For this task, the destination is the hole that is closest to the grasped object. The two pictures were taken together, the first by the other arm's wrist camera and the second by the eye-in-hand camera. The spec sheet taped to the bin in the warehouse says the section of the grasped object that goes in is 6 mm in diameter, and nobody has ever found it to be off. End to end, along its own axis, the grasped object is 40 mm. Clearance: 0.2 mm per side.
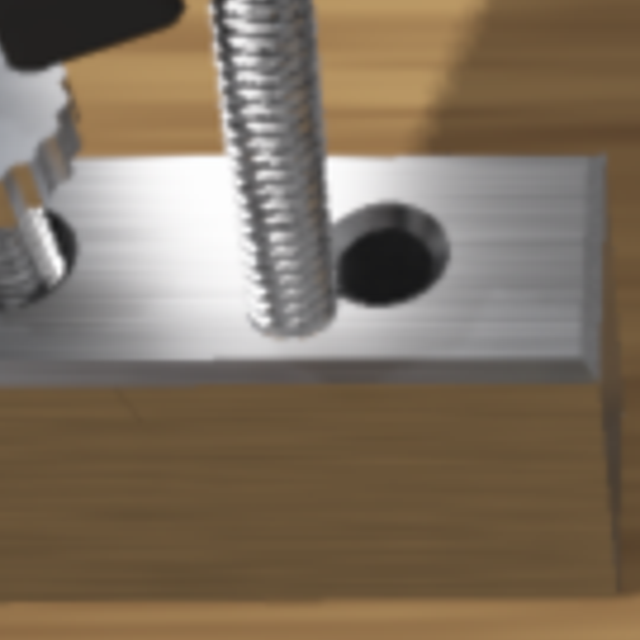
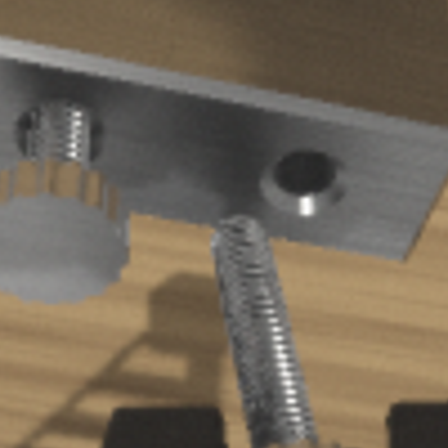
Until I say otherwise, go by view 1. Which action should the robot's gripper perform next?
Tilt the grasped object's back end 6° left and 10° towards the camera, pivoting on its tip. Move the grasped object 6 mm right and 5 mm away from the camera. Then slide it straight in.
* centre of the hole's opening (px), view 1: [383, 253]
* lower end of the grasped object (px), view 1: [292, 311]
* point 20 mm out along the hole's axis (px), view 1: [341, 47]
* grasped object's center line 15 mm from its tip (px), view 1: [274, 125]
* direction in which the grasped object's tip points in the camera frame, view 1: [-0.07, 0.69, 0.72]
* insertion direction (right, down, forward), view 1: [-0.01, 0.55, 0.84]
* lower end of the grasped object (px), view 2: [239, 238]
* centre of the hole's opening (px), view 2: [305, 182]
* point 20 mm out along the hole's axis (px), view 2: [317, 338]
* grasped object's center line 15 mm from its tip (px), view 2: [260, 336]
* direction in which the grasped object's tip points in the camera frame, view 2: [-0.22, -0.59, 0.78]
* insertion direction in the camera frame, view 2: [-0.10, -0.72, 0.69]
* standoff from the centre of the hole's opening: 3 mm
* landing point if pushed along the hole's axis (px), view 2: [238, 219]
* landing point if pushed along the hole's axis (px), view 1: [298, 335]

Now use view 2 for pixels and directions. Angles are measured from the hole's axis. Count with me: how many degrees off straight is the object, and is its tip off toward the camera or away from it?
9 degrees, away from the camera.
